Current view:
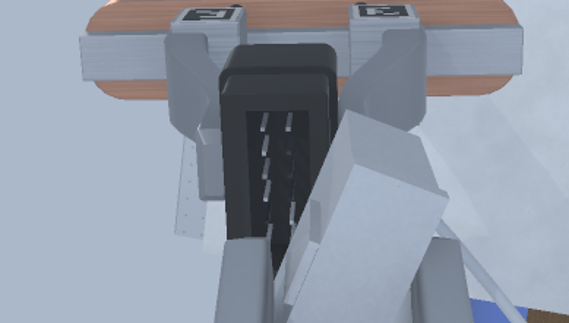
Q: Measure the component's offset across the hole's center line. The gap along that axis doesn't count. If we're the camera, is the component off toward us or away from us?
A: toward us

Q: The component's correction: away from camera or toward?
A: Away from the camera.

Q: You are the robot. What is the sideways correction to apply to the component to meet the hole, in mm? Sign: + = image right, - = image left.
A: -10.5 mm

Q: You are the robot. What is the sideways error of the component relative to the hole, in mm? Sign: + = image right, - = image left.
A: +10.5 mm

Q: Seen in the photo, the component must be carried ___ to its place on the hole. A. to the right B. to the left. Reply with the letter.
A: B

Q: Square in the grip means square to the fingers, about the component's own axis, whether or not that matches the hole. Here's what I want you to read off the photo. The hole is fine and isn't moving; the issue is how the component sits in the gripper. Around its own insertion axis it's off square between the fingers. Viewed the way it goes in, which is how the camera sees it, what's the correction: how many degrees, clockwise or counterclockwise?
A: 23 degrees counterclockwise

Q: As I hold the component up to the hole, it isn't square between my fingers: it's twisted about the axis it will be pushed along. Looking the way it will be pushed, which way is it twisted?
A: Clockwise

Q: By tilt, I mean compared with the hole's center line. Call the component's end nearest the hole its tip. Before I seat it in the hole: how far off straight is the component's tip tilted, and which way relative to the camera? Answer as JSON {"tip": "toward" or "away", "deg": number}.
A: {"tip": "away", "deg": 2}

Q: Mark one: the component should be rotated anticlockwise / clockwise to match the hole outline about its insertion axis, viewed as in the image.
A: anticlockwise

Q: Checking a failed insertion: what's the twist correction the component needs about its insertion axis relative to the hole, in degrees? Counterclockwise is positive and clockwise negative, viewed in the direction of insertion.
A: 23°
